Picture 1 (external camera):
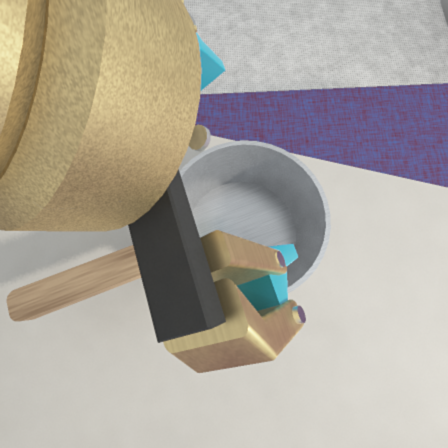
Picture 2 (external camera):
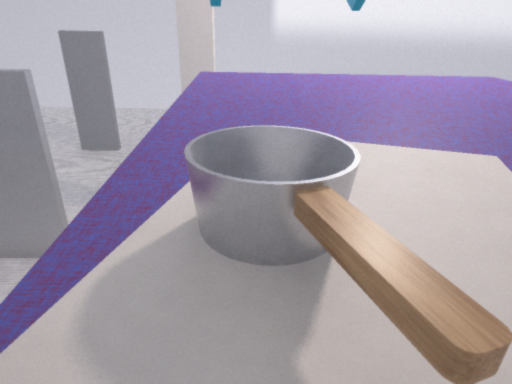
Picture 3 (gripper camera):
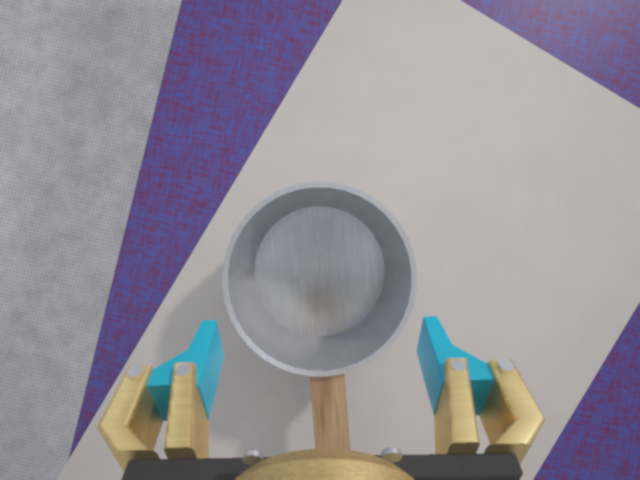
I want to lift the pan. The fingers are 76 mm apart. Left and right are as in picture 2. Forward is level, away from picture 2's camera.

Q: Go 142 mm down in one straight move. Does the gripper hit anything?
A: Yes
